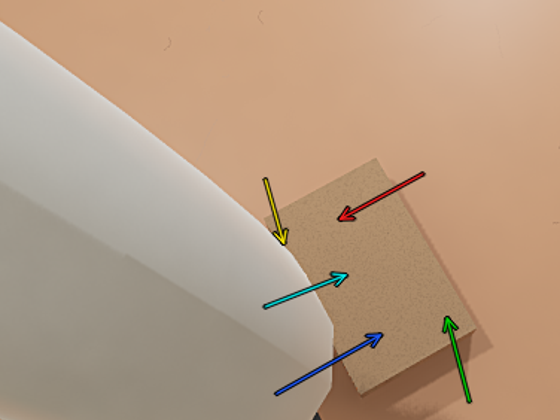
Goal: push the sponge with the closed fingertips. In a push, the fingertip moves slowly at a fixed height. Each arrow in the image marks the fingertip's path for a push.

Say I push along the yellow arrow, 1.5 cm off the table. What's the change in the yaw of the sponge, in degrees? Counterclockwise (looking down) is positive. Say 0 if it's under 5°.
11
